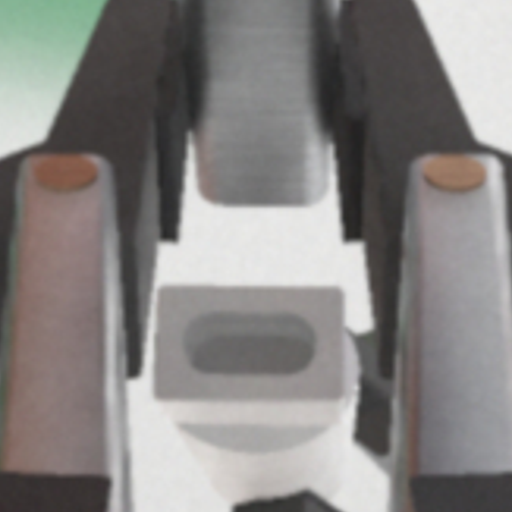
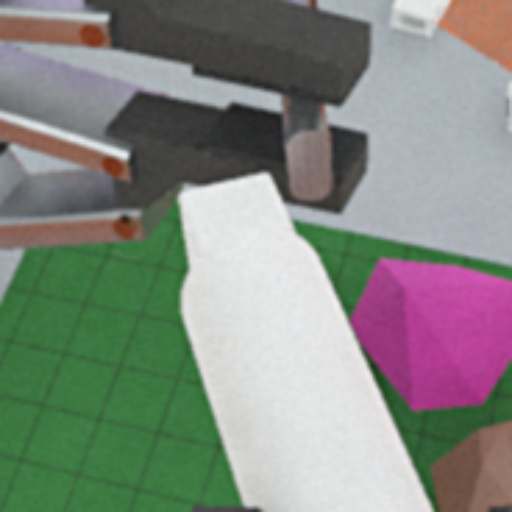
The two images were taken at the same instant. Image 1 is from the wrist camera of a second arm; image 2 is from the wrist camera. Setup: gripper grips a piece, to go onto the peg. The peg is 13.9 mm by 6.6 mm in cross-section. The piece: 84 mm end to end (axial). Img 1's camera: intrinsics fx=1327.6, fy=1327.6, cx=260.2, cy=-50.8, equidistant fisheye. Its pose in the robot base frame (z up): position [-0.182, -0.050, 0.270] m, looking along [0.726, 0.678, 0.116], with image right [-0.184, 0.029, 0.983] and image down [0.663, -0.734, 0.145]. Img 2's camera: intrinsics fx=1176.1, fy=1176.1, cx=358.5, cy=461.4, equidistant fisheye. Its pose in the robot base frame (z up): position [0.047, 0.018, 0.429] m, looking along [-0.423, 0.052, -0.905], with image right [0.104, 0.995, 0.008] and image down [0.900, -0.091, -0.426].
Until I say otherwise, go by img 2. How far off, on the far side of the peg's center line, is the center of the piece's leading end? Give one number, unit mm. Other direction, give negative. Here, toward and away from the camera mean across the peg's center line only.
1.4
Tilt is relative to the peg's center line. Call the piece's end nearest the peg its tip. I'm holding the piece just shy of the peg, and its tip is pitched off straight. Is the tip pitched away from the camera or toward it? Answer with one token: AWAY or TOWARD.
AWAY
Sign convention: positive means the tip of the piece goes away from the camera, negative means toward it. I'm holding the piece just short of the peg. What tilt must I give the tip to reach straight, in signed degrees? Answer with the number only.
-2
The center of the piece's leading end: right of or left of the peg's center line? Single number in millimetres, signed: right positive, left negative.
-12.5
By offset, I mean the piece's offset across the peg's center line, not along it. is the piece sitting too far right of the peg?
no
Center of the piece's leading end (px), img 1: (249, 343)
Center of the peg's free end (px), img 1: (262, 180)
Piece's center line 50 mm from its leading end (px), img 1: (268, 425)
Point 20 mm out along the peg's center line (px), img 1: (265, 273)
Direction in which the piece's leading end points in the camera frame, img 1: [-0.05, -0.51, -0.86]
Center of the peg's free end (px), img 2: (309, 166)
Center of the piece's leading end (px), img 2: (230, 236)
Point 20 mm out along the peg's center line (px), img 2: (320, 255)
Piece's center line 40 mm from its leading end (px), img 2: (308, 439)
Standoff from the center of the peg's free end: 13.0 mm
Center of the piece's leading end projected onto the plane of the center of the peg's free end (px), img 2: (228, 180)
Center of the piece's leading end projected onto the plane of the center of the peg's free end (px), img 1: (246, 286)
